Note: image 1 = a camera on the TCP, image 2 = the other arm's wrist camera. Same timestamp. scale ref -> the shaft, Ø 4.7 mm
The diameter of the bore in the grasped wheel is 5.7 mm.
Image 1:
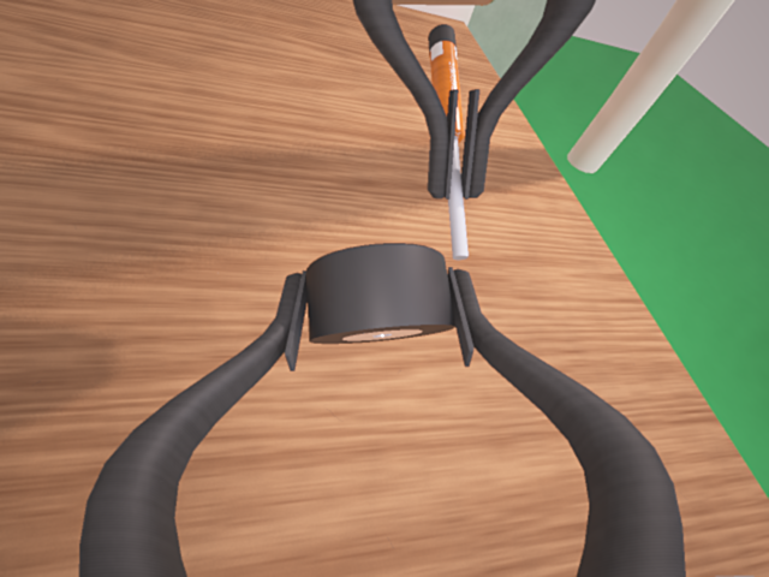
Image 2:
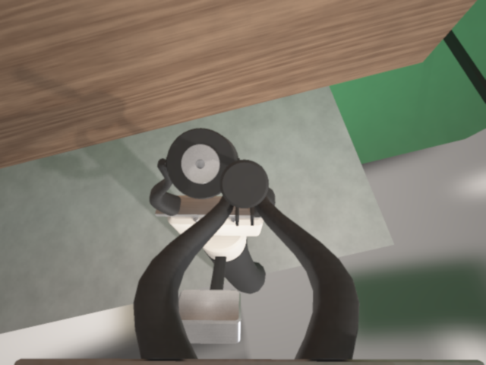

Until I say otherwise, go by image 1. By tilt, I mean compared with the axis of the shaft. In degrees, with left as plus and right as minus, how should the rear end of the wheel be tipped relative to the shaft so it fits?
+4.1°
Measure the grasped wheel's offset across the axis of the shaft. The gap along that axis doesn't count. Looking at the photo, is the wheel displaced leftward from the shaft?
Yes
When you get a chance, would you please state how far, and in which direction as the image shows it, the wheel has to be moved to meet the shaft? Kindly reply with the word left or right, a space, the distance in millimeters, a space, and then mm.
right 26.3 mm
